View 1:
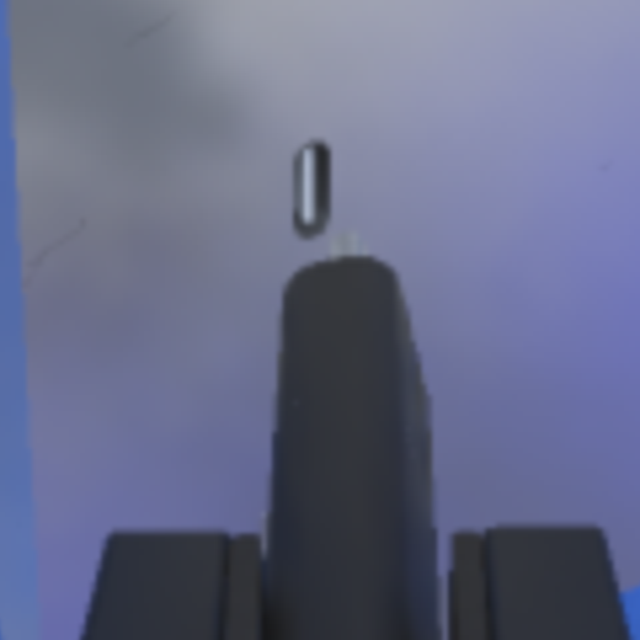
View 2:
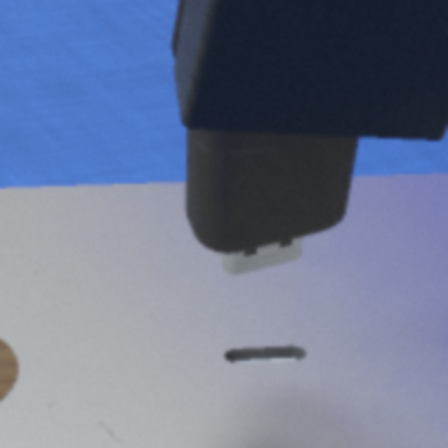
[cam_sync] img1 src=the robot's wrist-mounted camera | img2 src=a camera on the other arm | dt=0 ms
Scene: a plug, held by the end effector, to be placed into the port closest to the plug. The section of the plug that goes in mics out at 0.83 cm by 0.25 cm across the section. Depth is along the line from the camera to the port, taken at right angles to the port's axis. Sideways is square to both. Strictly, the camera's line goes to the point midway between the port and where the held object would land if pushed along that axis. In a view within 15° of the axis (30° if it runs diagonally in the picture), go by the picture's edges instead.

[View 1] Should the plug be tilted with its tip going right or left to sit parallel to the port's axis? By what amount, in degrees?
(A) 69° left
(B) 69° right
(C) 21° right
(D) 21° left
D
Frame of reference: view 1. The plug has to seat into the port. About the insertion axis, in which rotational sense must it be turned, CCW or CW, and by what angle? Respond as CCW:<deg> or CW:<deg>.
CW:12
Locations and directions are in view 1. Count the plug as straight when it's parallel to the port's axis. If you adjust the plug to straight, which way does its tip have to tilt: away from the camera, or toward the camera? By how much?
Toward the camera, 13 degrees
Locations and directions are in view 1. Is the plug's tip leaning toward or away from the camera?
It's leaning away from the camera.
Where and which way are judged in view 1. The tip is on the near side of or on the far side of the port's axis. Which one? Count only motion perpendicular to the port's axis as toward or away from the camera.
Near side
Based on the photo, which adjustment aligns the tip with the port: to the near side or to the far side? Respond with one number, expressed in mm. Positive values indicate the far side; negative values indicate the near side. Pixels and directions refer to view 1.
2
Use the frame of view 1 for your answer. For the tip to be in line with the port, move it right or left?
Right
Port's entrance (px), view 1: [312, 190]
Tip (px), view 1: [357, 279]
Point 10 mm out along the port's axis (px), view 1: [365, 269]
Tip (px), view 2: [261, 259]
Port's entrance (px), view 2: [265, 354]
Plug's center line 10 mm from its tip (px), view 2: [268, 190]
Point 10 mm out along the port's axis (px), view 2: [268, 268]
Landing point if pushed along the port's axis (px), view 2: [258, 362]
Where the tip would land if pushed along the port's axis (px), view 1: [294, 184]
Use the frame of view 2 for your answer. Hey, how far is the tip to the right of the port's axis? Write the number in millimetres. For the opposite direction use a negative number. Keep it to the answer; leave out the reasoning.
-1
